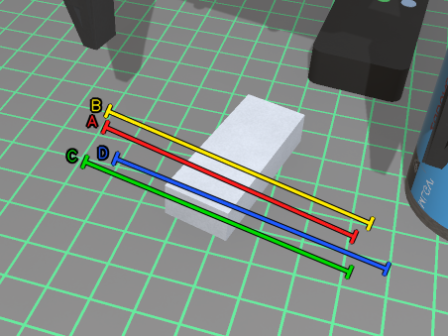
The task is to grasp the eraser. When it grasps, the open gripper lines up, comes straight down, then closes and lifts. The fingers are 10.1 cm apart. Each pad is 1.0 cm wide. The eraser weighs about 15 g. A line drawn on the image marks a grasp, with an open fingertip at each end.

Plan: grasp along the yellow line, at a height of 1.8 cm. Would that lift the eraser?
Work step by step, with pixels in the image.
Open fingertips: (108, 111) and (370, 223)
Way in: clear.
Between the pads: nothing. They close 0.5 cm short of it.
Answer: No.
